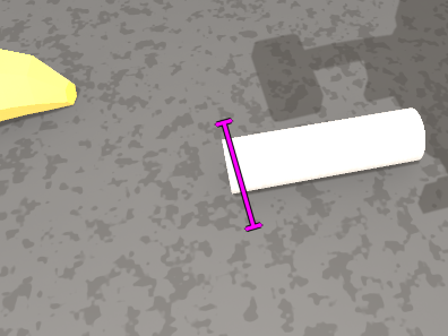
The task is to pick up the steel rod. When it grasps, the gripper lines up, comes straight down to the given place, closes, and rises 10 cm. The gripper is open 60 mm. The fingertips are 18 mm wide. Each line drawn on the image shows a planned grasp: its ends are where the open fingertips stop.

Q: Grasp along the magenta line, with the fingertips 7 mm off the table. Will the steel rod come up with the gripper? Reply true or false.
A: true
